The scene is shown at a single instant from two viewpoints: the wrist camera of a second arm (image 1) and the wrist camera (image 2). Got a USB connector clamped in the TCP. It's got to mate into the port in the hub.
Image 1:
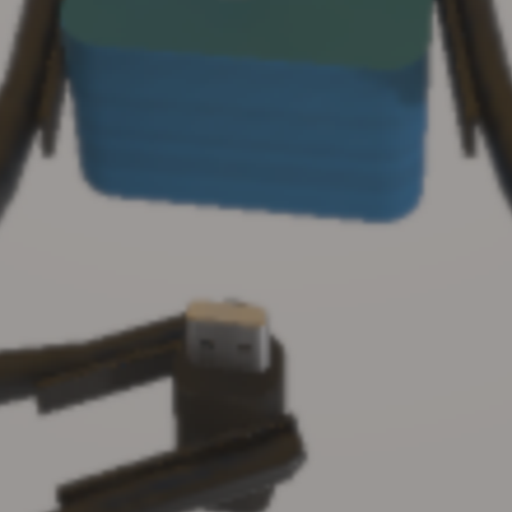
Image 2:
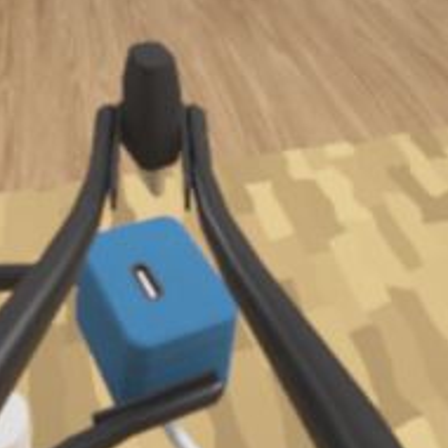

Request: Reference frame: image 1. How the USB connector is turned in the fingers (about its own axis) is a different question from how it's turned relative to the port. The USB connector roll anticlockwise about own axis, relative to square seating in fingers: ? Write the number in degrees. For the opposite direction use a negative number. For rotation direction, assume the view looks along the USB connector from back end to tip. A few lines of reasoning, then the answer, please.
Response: Across its tip, its midline runs from (185, 307) to (268, 316)
Square in the fingers, that would run from (186, 323) to (266, 300)
So it's rolled about 26° anticlockwise
Answer: 26
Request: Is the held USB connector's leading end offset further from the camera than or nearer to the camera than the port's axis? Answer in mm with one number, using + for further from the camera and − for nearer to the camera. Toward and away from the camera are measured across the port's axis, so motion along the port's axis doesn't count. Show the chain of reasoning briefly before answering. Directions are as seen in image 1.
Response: Image 1: tip at (226, 312), port at (241, 127)
Image 2: tip at (150, 184), port at (146, 280)
Let g be the gap along the axis, d the offset away from image 1's camera, and s the offset to the right in image 1
s ≈ -2.2 mm
In image 1 it looks 17.1 mm out along the axis: 0.65 g - 0.76 d - 0.01 s = 17.1
In image 2 it looks 15.9 mm out along the axis: 0.73 g + 0.22 d + 0.65 s = 15.9
Solving: g = 24.3 mm, d = -1.7 mm
Answer: -1.7
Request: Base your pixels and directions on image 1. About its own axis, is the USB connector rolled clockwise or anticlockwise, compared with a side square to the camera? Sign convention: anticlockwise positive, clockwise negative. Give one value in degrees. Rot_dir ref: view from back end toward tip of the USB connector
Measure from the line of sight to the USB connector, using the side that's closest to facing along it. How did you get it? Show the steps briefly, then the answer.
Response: Across its tip, its midline runs from (185, 307) to (268, 316)
Square to the camera, that would run from (185, 314) to (268, 309)
So it's rolled about 10° anticlockwise
Answer: 10
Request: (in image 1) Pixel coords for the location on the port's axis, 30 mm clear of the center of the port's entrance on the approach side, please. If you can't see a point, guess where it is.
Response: (250, 330)
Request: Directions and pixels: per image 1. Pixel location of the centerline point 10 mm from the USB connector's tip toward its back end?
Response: (229, 379)
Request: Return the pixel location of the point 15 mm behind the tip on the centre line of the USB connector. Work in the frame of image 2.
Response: (150, 113)
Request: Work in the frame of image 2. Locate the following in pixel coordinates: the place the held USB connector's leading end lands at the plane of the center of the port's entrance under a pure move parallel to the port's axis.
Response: (141, 290)
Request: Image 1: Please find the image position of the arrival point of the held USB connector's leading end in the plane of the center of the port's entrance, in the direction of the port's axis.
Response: (217, 144)
